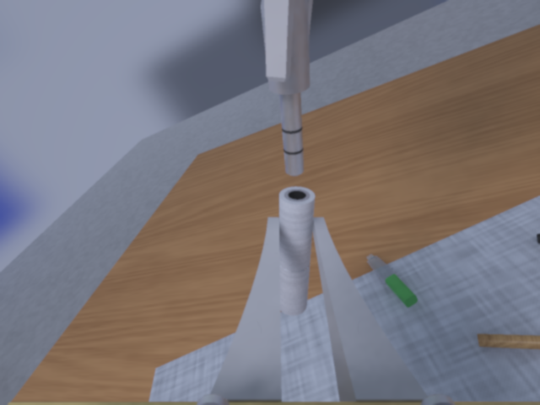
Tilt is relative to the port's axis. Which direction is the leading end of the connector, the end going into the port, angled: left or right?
right
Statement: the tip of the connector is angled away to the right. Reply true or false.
true
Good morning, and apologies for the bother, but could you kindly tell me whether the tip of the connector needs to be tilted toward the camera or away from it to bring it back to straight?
Toward
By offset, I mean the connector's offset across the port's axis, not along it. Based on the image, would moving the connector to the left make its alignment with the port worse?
Yes
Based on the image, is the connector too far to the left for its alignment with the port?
Yes
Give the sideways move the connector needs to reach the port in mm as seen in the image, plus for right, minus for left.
+1 mm
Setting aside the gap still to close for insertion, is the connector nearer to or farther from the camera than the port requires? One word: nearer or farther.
nearer
